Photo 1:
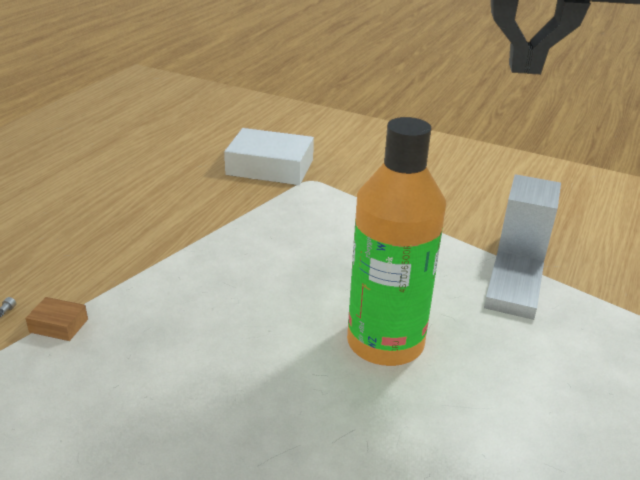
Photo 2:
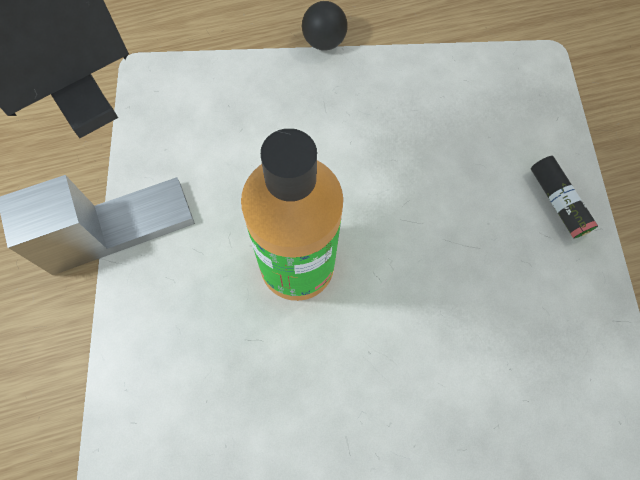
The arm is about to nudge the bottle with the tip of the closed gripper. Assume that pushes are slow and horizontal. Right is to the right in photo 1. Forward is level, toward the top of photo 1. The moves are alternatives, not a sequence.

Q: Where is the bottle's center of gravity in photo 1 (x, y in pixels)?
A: (394, 260)

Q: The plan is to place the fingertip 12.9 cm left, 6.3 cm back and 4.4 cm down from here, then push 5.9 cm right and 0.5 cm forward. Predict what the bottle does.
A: It starts to tip over.

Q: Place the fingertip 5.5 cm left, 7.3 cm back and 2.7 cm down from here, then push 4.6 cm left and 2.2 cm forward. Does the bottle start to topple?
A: Yes.

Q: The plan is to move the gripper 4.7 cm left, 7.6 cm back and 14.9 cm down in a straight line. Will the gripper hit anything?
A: Yes

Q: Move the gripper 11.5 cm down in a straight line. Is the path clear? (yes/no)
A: yes
